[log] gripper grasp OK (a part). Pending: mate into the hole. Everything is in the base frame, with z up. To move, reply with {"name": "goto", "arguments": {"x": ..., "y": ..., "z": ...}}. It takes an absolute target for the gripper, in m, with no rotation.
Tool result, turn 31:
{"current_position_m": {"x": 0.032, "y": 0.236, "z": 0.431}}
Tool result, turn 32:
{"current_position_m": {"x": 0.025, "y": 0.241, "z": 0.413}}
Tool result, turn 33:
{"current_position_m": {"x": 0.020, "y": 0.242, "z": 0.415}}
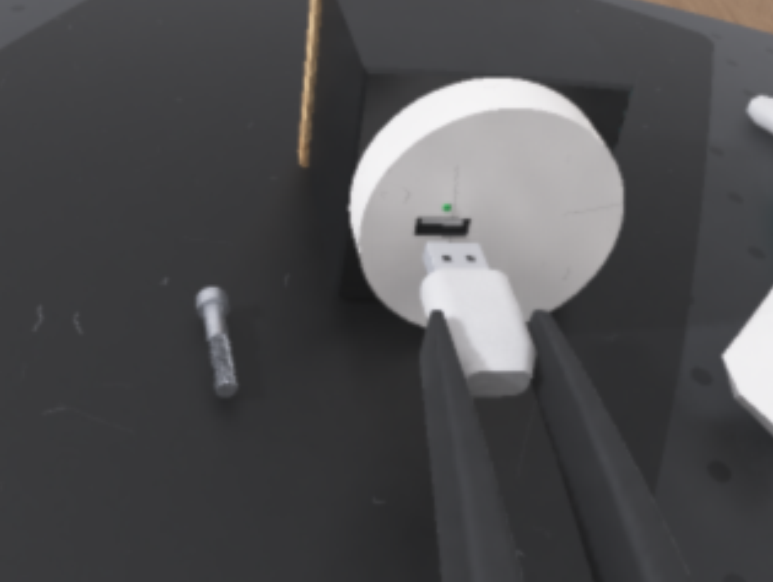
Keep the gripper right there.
{"name": "goto", "arguments": {"x": 0.020, "y": 0.242, "z": 0.415}}
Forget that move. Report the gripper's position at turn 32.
{"x": 0.025, "y": 0.241, "z": 0.413}
